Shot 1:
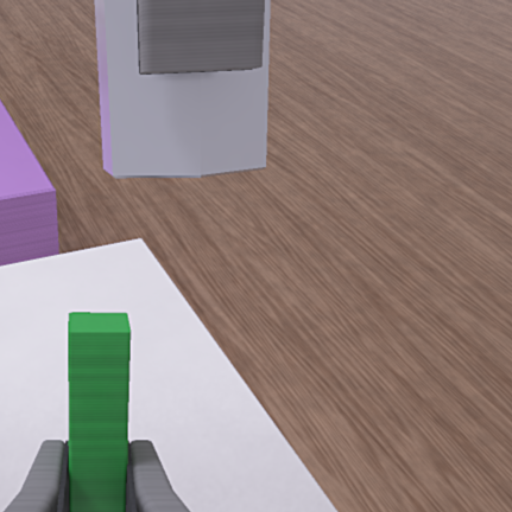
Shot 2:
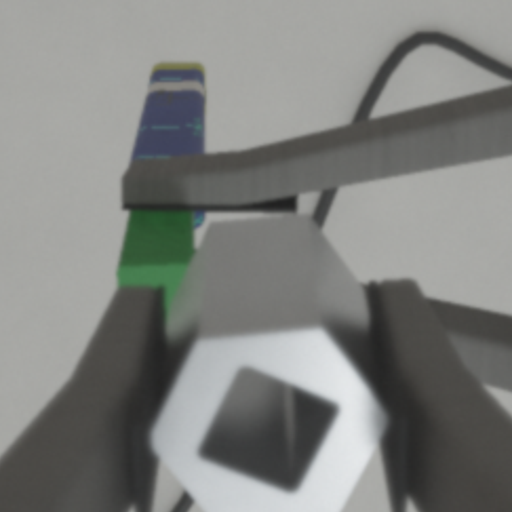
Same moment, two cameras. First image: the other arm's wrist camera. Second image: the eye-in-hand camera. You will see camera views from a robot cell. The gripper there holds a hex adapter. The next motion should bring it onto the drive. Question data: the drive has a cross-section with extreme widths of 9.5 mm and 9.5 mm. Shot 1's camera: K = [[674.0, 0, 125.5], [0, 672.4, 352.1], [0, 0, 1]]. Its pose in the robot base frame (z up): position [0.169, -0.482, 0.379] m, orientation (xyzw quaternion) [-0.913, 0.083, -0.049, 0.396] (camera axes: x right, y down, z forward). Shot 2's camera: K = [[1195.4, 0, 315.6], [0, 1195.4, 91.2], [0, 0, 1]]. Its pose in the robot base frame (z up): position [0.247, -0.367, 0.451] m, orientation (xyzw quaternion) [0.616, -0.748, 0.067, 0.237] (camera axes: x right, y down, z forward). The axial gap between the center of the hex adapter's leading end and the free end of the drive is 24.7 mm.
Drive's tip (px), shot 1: (98,321)
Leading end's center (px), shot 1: (181,170)
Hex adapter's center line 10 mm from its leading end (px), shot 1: (179,83)
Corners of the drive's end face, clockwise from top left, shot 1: (68,311), (127,312), (131,332), (67,332)
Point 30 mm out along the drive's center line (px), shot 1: (100,117)
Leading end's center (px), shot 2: (266,294)
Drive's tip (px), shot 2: (154,300)
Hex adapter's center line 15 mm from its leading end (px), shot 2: (267,359)
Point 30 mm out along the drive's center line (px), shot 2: (142,404)
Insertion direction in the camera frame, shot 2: [-0.09, -0.19, 0.98]
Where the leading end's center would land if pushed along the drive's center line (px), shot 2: (257,225)
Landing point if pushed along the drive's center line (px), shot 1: (171,355)

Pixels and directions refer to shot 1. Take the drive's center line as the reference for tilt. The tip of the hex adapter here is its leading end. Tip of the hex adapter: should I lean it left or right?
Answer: Left.

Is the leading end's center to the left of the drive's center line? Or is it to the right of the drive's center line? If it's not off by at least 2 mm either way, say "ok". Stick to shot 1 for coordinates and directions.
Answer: Right

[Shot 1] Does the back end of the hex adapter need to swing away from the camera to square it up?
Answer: No

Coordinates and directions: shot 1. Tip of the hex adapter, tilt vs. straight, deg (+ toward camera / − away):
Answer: 2°

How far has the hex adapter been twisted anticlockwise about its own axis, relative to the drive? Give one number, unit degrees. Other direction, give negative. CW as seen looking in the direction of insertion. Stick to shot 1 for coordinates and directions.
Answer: -26

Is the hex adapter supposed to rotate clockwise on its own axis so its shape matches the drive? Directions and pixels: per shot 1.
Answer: No

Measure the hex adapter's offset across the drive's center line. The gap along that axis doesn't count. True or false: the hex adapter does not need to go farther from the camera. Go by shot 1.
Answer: False

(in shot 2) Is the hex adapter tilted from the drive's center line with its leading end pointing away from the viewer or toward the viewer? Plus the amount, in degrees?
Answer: Toward, 4°

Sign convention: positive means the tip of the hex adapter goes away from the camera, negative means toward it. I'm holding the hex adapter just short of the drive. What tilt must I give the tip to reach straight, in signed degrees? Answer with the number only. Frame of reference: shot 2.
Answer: 4
